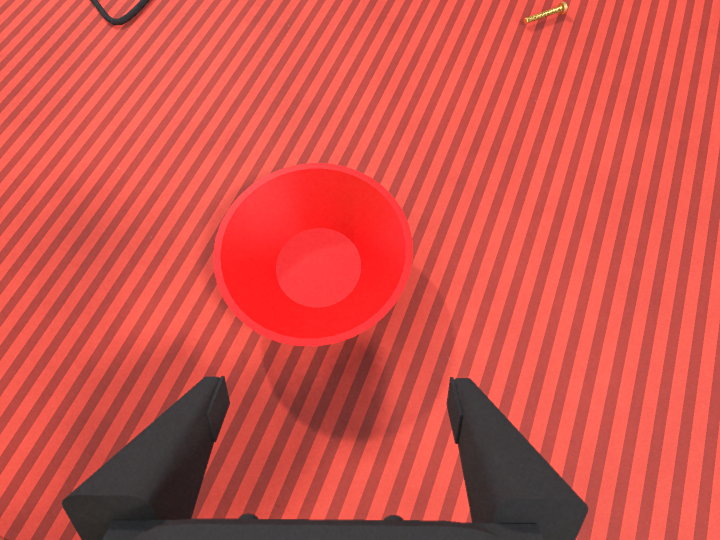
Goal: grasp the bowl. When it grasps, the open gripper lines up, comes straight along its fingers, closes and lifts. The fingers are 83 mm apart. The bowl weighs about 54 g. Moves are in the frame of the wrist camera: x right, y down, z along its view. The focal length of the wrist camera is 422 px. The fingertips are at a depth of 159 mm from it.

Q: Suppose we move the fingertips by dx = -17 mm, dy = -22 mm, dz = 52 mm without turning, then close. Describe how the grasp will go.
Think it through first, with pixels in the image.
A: Open fingertips: [225, 316] and [391, 317]
Their height above the table: 15 mm
Way in: clear.
The fingers overlap it by 23 mm from their tips.
They meet a corner or a slope.
That's too steep for friction to hold.
Answer: It slips out as the fingers close.

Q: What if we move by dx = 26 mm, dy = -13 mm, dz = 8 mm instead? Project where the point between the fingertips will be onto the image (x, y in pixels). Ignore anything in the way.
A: [403, 351]

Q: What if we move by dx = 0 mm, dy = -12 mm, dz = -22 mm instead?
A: [333, 373]

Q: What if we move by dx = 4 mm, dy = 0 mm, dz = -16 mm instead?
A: [345, 403]

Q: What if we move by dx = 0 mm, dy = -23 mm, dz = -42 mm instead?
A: [328, 351]
